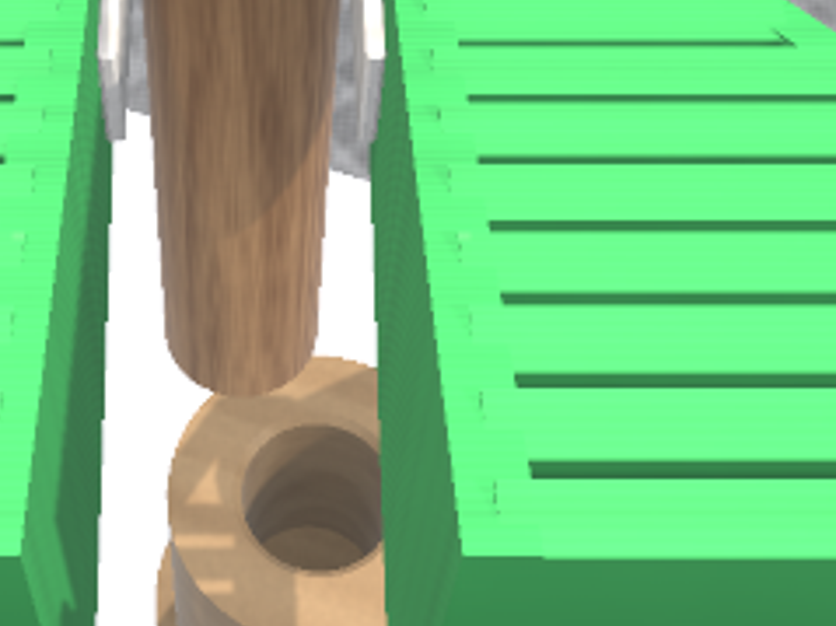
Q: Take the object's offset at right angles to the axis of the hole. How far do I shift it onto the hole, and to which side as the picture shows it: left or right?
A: 6.7 mm to the right
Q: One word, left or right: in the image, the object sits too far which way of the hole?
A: left
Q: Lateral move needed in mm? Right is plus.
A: 6.7 mm
